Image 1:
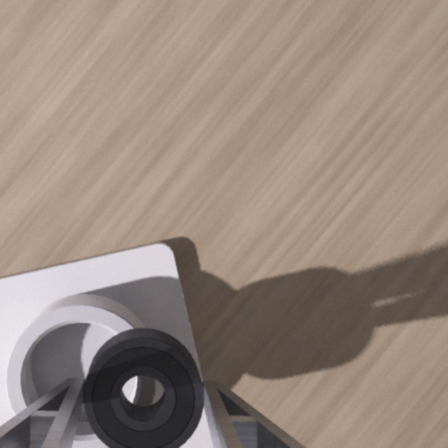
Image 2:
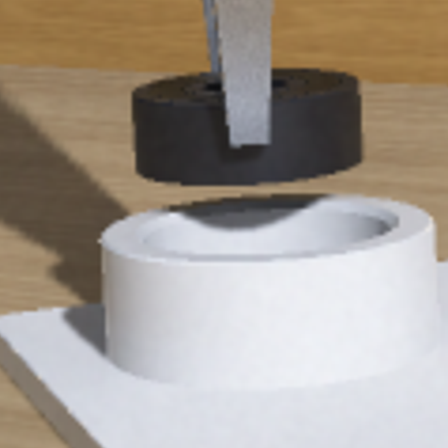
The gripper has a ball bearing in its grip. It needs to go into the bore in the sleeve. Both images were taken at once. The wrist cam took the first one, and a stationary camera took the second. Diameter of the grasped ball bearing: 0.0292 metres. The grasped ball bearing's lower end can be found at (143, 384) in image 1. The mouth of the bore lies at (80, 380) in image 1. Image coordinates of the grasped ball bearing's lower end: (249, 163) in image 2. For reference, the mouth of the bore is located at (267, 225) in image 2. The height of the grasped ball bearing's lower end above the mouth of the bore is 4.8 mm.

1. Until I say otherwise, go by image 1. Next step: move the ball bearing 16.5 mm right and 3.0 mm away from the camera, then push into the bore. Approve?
Not yet. That move goes the wrong way. Move the ball bearing 16.5 mm left and 3.0 mm away from the camera. Then slide it straight in.
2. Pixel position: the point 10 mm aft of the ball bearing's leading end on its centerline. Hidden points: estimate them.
(143, 398)
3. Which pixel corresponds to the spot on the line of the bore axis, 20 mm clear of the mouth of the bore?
(71, 408)
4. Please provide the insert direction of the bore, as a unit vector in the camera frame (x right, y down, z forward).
[0.03, 0.01, 1.00]
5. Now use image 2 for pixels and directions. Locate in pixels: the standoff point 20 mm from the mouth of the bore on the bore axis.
(258, 61)
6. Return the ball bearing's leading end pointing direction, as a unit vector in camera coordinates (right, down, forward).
[0.06, 0.99, 0.15]
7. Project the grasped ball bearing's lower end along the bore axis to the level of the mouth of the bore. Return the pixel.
(251, 200)
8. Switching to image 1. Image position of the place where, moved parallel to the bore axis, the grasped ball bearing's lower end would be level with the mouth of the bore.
(143, 378)
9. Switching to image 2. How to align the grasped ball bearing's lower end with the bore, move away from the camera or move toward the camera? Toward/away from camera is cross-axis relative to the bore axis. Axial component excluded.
toward
